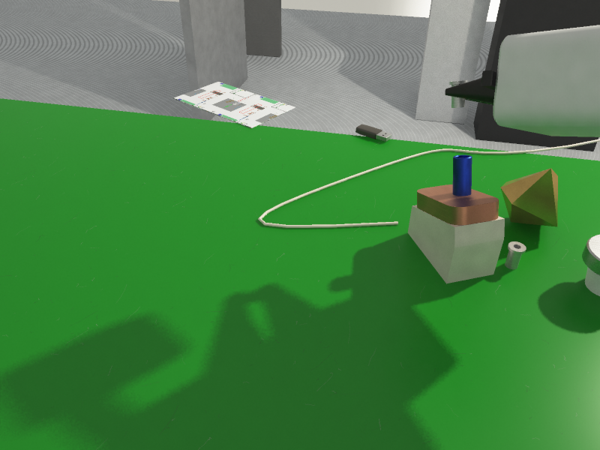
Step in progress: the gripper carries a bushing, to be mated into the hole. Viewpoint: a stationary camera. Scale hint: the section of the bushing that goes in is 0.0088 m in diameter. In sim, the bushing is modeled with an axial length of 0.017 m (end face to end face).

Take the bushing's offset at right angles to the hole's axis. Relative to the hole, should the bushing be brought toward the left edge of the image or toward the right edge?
It should be brought toward the right edge.
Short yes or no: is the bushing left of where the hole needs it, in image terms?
Yes
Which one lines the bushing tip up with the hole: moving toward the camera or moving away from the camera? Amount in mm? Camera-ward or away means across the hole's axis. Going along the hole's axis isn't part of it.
Hard to tell from this view: somewhere between 11.0 mm toward and 5.0 mm away. A closer look or another angle would help.
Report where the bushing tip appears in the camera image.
(458, 107)
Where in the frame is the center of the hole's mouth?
(462, 156)
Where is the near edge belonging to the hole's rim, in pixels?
(462, 157)
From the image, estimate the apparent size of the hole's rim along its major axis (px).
14 px
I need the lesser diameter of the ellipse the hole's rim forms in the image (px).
2 px
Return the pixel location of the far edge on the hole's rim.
(462, 155)
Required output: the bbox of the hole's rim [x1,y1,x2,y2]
[455, 155, 469, 157]
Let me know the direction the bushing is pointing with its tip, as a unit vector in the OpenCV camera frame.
[0.08, 0.96, 0.25]
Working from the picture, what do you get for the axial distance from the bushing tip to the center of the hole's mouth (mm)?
33.2 mm
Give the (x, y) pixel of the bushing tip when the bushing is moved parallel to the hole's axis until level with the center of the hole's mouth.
(457, 156)
